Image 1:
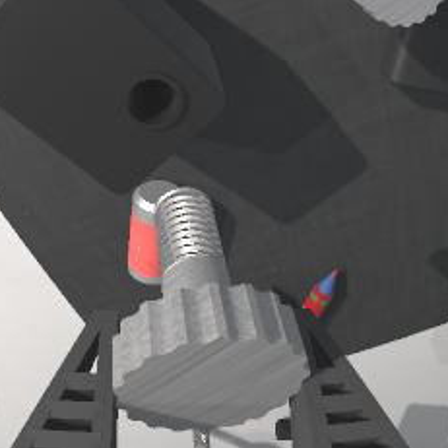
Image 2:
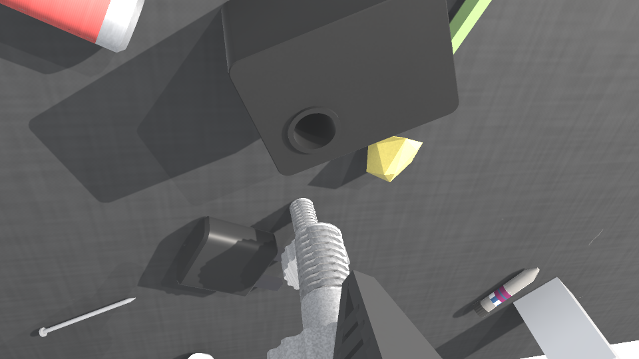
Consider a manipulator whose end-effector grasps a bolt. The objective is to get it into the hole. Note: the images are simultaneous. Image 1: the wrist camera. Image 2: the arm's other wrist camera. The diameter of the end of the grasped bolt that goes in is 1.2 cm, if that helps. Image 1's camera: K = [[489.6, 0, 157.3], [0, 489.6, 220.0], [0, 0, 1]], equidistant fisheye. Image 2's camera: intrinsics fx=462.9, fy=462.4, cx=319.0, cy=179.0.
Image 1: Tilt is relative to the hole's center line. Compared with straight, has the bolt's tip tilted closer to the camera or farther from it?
Closer to the camera.
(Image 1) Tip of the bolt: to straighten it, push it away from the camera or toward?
Away
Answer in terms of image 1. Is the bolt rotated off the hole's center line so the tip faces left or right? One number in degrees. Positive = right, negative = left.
-4
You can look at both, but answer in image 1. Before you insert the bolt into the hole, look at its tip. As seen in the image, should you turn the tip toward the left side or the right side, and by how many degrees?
The right side, 4 degrees
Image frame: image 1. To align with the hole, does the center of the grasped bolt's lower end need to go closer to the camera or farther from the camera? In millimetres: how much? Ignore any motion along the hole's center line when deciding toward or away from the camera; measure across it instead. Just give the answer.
closer, 4.9 mm
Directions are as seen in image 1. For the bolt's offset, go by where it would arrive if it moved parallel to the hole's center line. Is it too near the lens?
No
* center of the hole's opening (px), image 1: (152, 102)
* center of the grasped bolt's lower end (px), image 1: (183, 209)
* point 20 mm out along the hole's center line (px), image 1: (151, 139)
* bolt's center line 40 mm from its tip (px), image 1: (212, 390)
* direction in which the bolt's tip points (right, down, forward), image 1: [-0.07, -0.67, 0.74]
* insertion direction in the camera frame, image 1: [0.00, -0.63, 0.78]
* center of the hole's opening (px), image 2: (314, 131)
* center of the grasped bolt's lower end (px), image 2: (317, 237)
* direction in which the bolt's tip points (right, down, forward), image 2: [-0.12, -0.67, 0.73]
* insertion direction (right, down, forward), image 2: [-0.20, -0.64, 0.75]
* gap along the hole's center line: 39.8 mm
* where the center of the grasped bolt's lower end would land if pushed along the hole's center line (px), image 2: (292, 143)
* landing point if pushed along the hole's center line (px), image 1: (176, 118)
